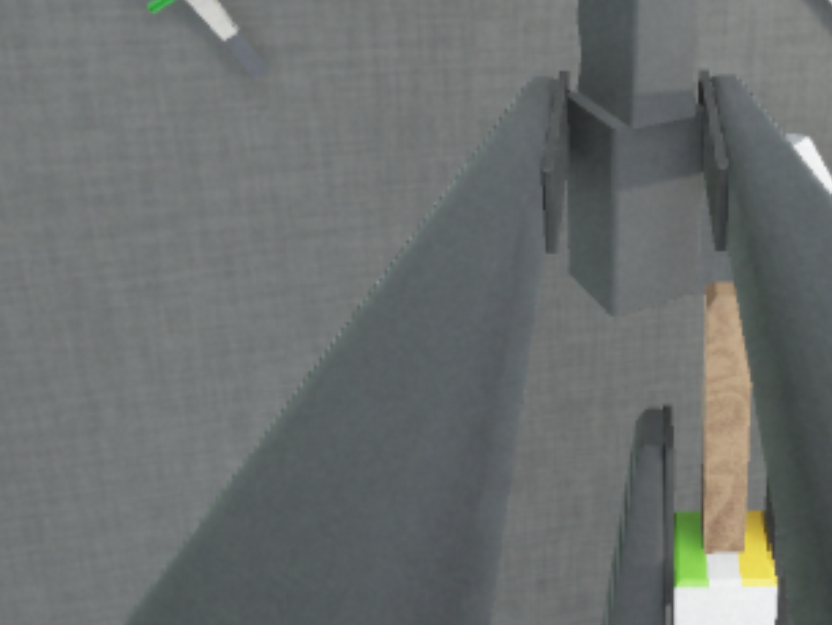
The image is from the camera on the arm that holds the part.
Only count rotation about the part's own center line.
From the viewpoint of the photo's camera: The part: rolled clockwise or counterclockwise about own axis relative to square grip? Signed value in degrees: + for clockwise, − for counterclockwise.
-30.0
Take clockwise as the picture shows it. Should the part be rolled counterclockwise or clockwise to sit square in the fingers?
clockwise
